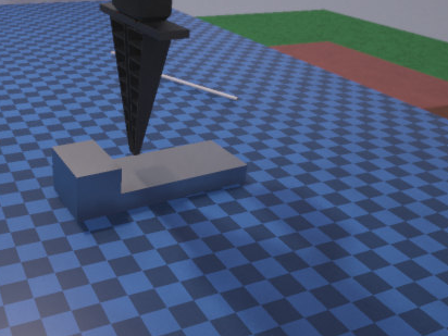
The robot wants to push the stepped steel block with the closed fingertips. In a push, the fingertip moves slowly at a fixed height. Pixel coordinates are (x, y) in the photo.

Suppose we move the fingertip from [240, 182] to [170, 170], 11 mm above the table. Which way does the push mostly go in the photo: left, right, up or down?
left

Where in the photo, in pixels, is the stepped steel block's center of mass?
[137, 175]

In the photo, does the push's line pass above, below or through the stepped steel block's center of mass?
Above it

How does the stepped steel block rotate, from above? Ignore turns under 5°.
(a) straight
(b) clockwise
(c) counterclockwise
c
